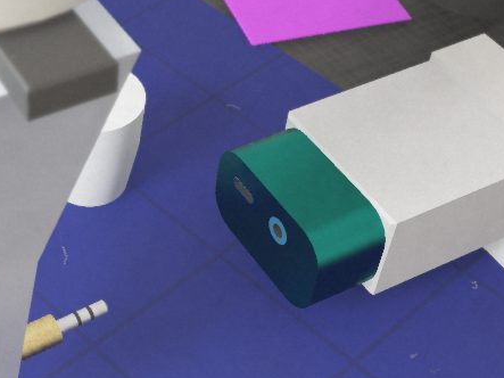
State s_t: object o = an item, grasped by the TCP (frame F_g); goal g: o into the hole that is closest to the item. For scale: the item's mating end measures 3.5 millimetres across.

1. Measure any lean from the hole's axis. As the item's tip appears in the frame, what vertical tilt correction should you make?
Tip tilted down

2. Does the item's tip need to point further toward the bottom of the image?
Yes

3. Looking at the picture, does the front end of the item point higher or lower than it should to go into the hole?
higher

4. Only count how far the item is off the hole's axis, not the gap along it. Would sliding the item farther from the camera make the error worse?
Yes

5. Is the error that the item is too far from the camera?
Yes

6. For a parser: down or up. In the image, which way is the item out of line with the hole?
down
